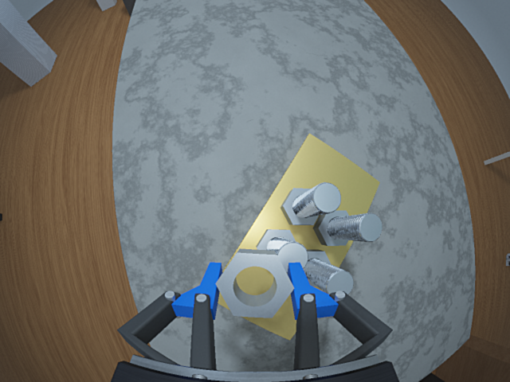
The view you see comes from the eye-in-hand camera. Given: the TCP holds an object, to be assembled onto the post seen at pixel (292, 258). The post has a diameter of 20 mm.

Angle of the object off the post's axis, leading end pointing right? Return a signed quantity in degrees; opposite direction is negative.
2
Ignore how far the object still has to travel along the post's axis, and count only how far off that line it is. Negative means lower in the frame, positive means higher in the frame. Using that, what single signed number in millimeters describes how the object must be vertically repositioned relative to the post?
+9.5 mm
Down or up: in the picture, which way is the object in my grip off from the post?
down
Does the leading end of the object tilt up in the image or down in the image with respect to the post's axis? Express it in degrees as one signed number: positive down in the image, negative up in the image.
-1
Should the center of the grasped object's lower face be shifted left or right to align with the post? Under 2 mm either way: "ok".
right
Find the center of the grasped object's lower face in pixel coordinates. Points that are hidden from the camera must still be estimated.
(254, 278)
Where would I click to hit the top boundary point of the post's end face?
(292, 242)
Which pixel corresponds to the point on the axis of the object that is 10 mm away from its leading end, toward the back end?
(254, 283)
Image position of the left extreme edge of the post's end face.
(277, 258)
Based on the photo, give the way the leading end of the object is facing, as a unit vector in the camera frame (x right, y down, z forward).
[0.00, 0.16, 0.99]
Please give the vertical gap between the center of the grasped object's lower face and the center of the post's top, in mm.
7.5
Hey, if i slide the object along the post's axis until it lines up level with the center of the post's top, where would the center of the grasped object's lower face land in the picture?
(254, 275)
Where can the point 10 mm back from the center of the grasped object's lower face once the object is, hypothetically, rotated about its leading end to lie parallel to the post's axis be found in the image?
(255, 282)
